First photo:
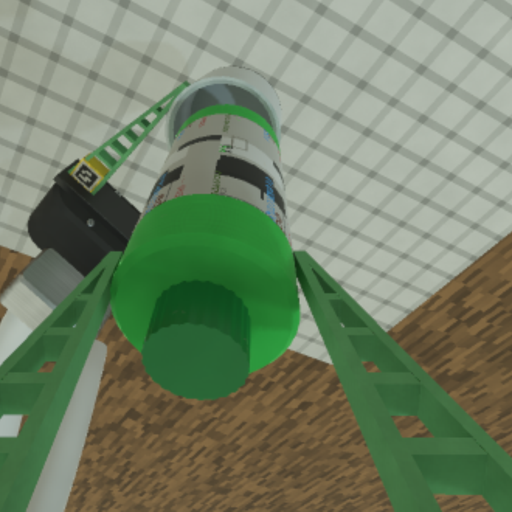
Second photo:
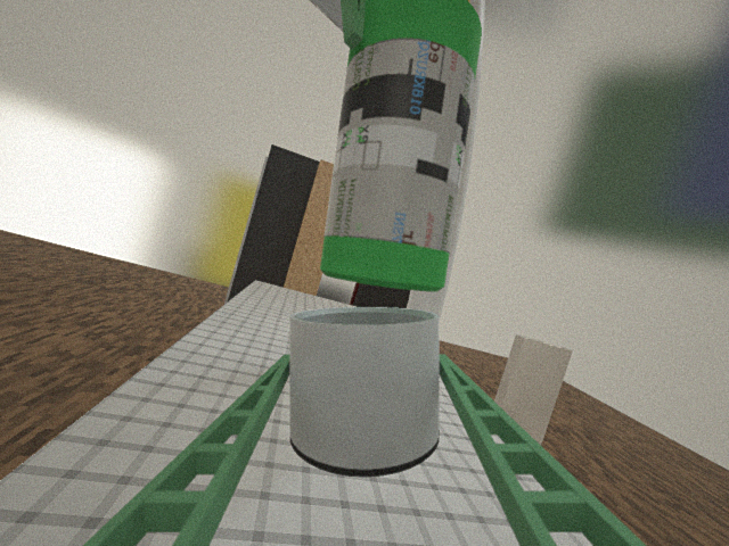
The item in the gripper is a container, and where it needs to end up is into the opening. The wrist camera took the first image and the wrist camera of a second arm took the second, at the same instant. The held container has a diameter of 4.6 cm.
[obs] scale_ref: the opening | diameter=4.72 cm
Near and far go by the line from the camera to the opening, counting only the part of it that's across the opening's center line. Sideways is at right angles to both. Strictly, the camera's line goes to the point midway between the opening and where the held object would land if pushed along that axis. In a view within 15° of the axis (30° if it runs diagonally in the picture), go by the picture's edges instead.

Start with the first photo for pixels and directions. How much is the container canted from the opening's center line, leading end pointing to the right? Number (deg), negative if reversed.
-7
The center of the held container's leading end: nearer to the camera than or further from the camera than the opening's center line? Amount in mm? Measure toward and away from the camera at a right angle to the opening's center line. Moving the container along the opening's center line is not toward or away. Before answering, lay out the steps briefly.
The first photo: leading end at (226, 152), opening at (221, 134)
The second photo: leading end at (380, 282), opening at (364, 314)
Let g be the gap along the axis, d the offset away from the first photo's camera, and s the offset to the right in the first photo
s ≈ 5.7 mm
In the first photo it looks 5.7 mm out along the axis: 0.31 g + 0.95 d - 0.05 s = 5.7
In the second photo it looks 11.7 mm out along the axis: 0.99 g - 0.12 d + 0.04 s = 11.7
Solving: g = 11.9 mm, d = 2.4 mm
Final answer: 2.4 mm further
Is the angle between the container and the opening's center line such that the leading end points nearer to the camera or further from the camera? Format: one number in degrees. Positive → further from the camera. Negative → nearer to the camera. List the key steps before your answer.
If it were straight, the container would be seen about 20° from end-on
It's seen about 26° from end-on
Its rear end leans 26 - 20 = 6° further from the camera, so its leading end points nearer to the camera
Final answer: -6
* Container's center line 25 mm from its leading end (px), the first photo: (222, 180)
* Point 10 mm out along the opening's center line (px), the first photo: (217, 140)
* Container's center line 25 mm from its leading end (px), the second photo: (390, 215)
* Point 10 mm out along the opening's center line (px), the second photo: (364, 287)
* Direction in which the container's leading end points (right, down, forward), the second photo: [-0.14, 0.99, 0.03]
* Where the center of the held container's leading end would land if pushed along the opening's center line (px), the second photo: (380, 314)
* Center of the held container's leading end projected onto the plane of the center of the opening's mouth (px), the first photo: (230, 144)
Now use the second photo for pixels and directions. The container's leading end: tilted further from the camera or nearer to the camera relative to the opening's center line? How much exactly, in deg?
2° further
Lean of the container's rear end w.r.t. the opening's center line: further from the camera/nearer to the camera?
Nearer
